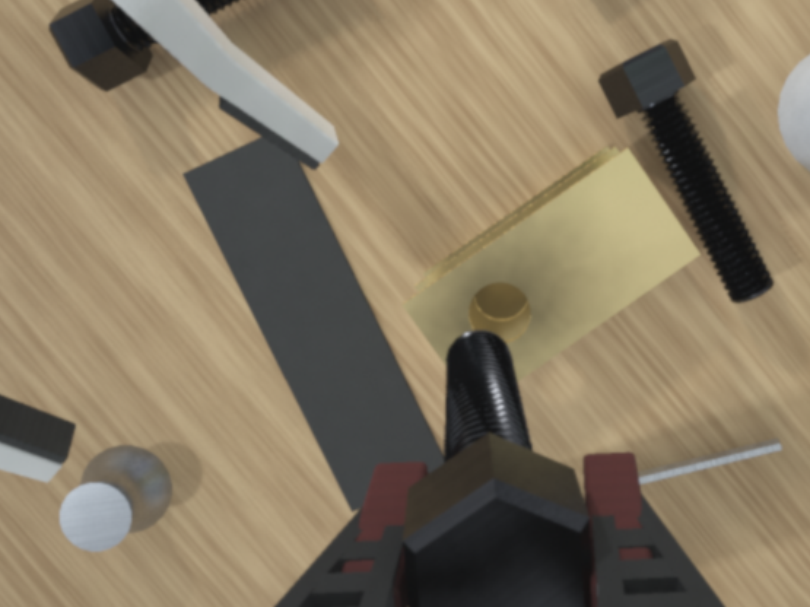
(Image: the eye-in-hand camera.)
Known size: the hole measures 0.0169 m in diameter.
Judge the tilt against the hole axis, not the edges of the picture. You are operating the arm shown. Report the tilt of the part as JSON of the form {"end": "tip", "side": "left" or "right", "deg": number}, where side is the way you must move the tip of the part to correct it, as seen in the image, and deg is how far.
{"end": "tip", "side": "right", "deg": 5}

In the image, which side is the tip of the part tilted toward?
Left

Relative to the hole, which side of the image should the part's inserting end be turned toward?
Right

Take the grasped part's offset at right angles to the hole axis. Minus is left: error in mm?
-4.4 mm

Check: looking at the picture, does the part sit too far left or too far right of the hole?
Too far left

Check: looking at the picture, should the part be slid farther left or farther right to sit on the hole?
Farther right

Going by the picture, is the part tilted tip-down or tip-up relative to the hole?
tip-up

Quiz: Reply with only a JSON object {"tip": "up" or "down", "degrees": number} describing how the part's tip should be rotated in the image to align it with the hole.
{"tip": "down", "degrees": 4}

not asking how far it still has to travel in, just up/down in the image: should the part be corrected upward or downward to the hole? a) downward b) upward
b

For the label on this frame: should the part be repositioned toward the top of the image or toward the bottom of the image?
Top

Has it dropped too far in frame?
Yes
